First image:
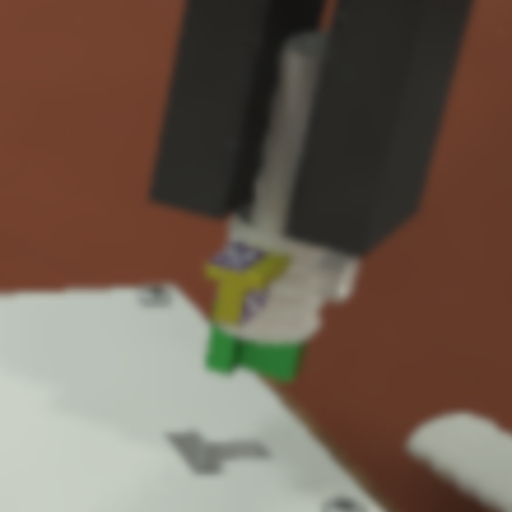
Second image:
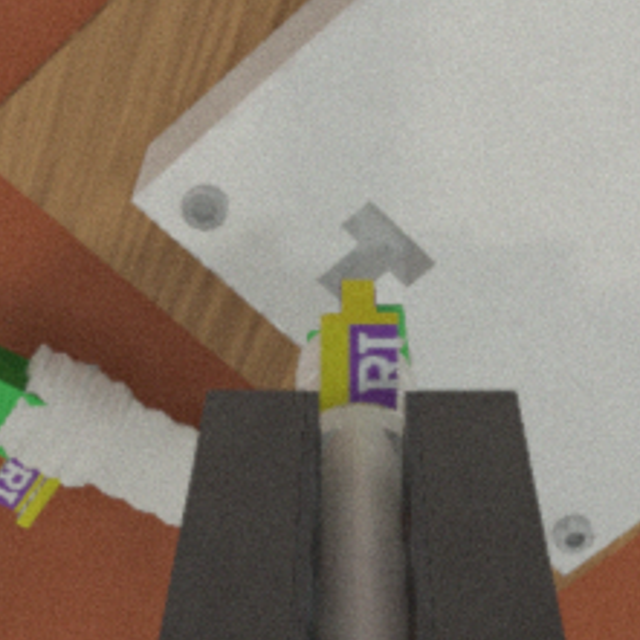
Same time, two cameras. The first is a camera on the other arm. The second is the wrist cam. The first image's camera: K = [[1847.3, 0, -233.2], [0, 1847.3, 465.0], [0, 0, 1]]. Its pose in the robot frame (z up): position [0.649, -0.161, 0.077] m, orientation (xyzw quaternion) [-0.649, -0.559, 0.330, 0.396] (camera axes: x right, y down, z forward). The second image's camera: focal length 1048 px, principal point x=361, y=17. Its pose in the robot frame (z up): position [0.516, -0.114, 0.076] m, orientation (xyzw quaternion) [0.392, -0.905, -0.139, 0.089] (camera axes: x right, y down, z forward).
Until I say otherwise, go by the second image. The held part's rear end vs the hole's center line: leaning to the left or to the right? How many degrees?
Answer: 2 degrees left
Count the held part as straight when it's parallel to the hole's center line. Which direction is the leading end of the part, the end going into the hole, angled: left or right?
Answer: right
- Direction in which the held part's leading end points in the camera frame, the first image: [-0.05, 0.89, 0.46]
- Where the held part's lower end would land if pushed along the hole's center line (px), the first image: x=244, y=446
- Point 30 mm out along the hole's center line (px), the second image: x=388, y=466
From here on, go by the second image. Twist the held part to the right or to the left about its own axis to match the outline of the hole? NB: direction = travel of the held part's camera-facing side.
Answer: Left
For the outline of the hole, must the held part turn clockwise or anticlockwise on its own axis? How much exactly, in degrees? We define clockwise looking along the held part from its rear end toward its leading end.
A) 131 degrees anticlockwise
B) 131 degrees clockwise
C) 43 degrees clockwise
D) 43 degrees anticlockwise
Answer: D
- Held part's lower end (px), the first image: x=256, y=367
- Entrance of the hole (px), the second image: x=367, y=263
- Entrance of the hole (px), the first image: x=222, y=450
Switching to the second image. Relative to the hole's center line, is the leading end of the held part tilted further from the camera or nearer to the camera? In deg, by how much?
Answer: 1 degree nearer
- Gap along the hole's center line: 10 mm
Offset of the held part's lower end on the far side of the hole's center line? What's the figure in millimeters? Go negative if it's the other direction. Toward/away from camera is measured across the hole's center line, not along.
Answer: 2
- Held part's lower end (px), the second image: x=355, y=342
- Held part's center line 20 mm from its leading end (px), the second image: x=359, y=501
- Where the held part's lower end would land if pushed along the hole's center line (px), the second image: x=351, y=284
